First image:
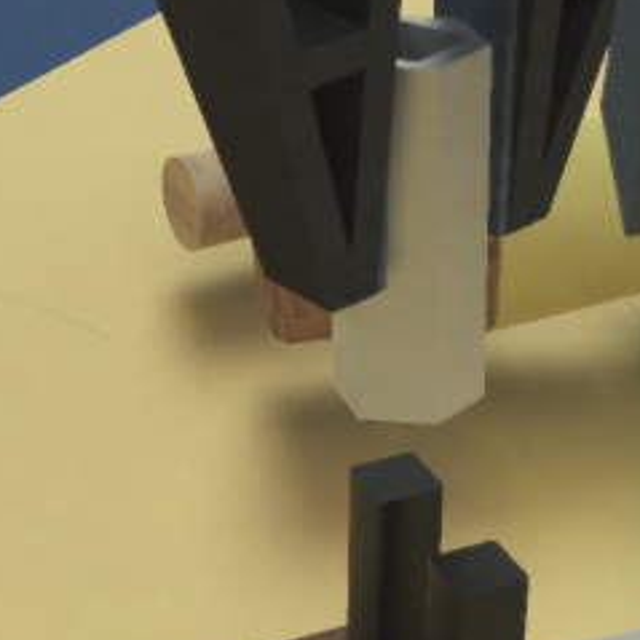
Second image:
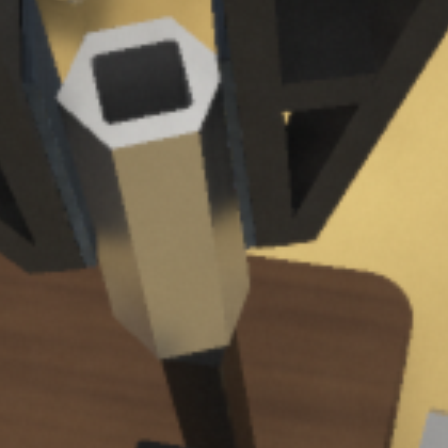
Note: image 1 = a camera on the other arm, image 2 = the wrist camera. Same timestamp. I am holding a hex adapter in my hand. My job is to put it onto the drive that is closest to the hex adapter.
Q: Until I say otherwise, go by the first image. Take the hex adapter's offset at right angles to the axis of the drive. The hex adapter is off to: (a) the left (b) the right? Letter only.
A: b

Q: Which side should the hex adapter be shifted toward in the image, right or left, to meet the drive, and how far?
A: Left, 0.8 mm

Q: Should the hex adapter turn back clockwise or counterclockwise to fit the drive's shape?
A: clockwise

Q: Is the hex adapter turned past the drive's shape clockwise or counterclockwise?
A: counterclockwise

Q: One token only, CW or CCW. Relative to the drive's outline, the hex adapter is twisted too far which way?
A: CCW

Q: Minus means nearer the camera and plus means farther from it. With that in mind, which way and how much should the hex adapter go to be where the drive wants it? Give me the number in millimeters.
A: +1.4 mm

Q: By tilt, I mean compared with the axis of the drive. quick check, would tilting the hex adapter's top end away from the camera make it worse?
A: yes

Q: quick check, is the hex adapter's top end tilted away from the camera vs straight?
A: yes

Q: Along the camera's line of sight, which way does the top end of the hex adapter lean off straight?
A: Away from the camera

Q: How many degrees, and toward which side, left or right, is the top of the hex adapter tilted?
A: 1.5 degrees, left
